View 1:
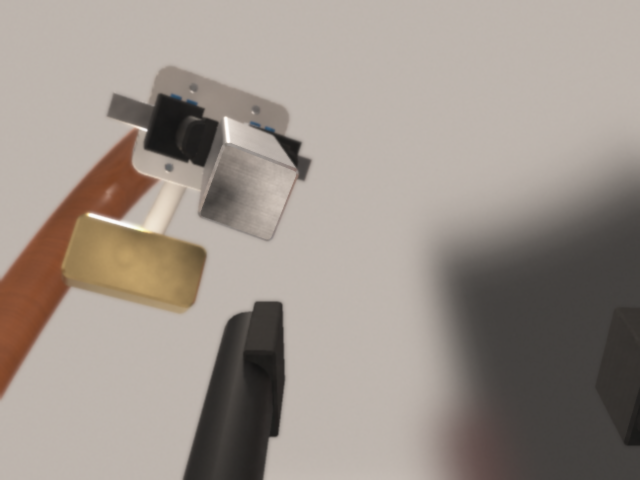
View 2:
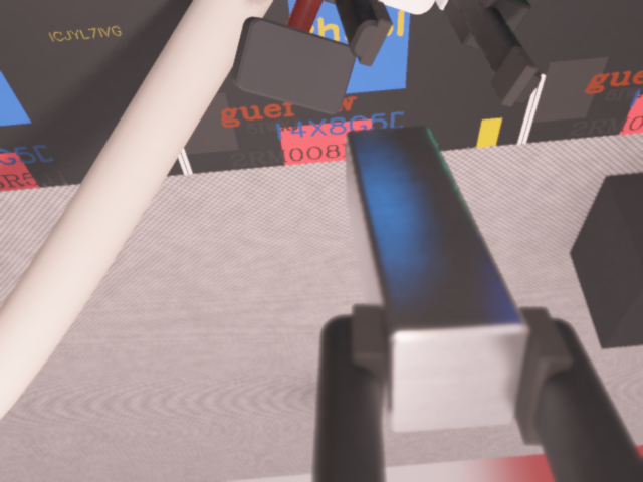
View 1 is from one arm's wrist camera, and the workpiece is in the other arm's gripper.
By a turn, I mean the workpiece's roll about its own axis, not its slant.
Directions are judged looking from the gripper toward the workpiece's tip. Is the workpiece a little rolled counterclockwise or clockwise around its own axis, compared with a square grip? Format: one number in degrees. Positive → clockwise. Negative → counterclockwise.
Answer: -2

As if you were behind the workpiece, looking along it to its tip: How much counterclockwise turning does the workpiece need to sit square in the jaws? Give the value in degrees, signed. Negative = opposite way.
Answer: -2
